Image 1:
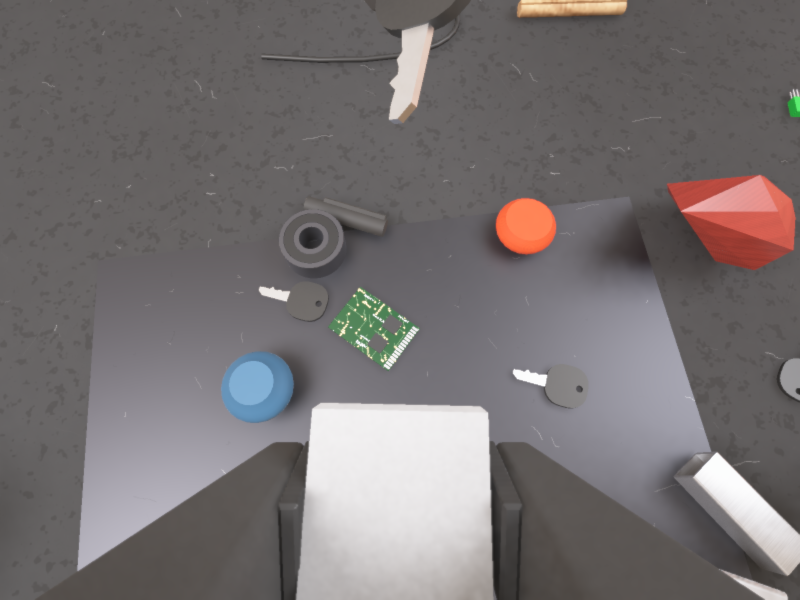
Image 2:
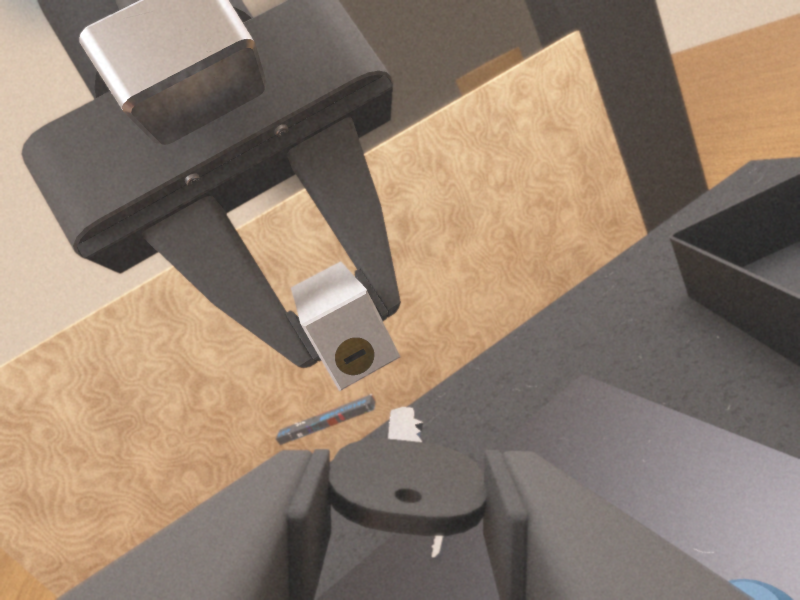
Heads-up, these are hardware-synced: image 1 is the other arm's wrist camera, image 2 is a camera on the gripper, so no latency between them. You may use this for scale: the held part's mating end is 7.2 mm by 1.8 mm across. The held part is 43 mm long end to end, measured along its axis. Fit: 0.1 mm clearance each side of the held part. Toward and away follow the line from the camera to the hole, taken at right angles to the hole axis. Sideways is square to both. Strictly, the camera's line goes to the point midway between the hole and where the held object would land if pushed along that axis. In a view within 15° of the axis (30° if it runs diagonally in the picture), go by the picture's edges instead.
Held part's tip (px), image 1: (396, 121)
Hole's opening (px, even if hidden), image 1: (416, 417)
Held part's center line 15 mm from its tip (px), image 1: (412, 48)
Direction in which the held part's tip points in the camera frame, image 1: [-0.21, 0.97, -0.08]
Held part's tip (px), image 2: (407, 411)
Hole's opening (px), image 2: (354, 356)
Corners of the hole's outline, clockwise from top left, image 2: (343, 359), (363, 348), (366, 353), (346, 364)
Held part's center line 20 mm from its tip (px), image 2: (407, 450)
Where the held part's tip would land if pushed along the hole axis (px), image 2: (359, 334)
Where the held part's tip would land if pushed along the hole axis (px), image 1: (384, 413)
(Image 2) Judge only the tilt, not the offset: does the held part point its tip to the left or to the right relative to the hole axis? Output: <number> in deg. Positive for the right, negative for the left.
11
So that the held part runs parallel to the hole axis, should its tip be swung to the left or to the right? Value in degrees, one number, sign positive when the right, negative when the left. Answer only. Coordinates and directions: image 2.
-11
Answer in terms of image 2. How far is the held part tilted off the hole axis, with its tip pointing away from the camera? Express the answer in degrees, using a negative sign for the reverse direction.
14
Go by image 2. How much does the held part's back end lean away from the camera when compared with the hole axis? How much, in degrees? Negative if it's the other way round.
-14
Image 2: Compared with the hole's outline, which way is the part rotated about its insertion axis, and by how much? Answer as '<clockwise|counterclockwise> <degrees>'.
clockwise 32
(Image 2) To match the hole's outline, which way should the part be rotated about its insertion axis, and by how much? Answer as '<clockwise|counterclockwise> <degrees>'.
counterclockwise 32
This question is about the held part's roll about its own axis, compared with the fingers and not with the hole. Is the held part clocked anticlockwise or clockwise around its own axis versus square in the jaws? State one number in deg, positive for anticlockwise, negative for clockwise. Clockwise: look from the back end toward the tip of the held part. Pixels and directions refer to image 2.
-6
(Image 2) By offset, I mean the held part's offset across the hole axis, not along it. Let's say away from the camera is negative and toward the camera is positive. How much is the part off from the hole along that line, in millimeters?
+6.0 mm
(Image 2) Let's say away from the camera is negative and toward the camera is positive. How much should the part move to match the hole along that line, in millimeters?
-6.0 mm
